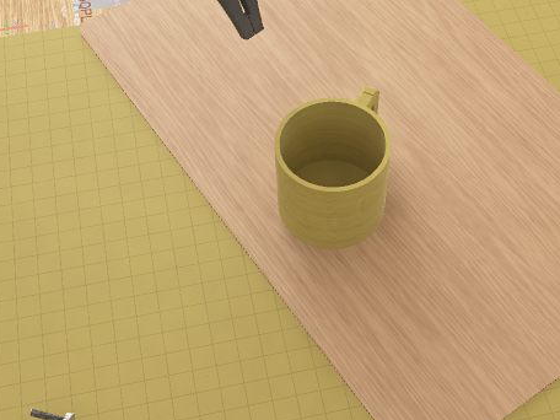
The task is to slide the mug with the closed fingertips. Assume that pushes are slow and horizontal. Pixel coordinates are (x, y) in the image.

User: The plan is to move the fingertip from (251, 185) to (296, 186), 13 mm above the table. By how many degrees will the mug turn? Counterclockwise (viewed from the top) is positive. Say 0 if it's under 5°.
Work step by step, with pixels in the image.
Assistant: In the image, it goes mostly right.
The center of mass is at (335, 173). Projected to the push's height, it's at (334, 187).
The push's line passes through the center of mass.
Pushing right, through the center of mass, slides it with almost no turn.
Answer: 0
